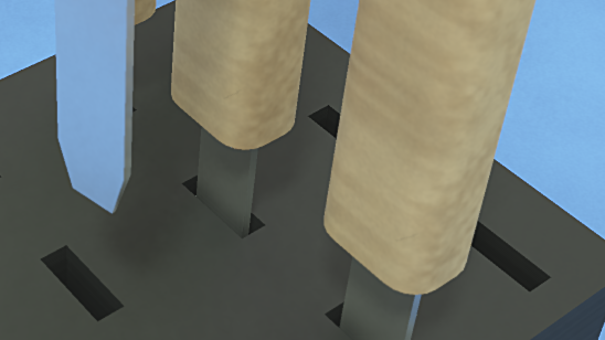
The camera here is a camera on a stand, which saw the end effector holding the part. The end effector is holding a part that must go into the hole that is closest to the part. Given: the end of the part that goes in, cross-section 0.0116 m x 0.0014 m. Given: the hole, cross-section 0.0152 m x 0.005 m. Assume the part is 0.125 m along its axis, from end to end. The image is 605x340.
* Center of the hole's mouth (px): [81, 282]
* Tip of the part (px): [94, 199]
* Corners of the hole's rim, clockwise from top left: [40, 259], [66, 245], [124, 306], [97, 321]
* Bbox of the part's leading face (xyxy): [72, 185, 115, 213]
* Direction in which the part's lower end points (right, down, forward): [0.00, 0.78, 0.63]
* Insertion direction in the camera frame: [0.00, 0.78, 0.63]
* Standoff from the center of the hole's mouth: 28.7 mm
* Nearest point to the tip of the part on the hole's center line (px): [81, 145]
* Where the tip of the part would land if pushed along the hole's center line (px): [93, 336]

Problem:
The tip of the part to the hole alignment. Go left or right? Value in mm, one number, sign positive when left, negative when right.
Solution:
+1.8

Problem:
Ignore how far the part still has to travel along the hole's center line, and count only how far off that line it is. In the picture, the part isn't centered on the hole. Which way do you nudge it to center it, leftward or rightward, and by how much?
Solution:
Leftward, 1.8 mm

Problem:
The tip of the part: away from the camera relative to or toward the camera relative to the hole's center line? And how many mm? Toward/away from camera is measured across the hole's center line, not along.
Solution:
Toward, 10.3 mm

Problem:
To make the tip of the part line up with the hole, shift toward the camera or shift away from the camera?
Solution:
Away

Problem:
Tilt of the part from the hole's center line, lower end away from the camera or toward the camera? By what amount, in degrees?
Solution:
0°

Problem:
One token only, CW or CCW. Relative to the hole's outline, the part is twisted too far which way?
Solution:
CCW

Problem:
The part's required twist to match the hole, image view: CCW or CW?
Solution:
CW
